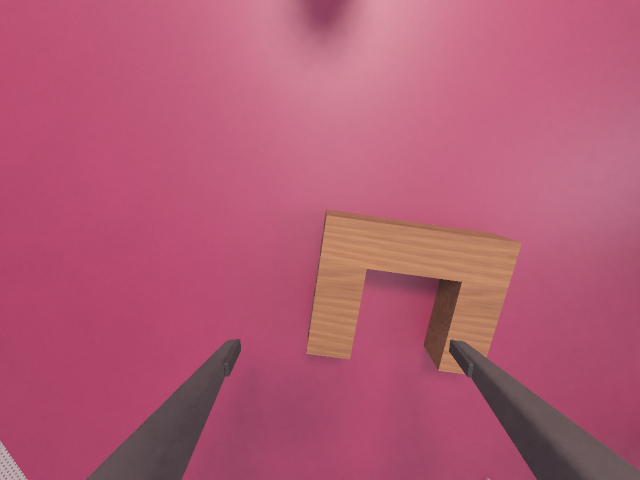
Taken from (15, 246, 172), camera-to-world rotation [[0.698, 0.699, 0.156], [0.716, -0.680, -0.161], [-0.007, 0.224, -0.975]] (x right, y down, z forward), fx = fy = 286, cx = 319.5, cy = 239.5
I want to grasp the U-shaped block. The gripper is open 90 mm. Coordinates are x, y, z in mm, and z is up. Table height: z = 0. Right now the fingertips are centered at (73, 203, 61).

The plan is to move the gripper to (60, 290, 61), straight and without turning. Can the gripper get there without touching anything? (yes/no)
yes
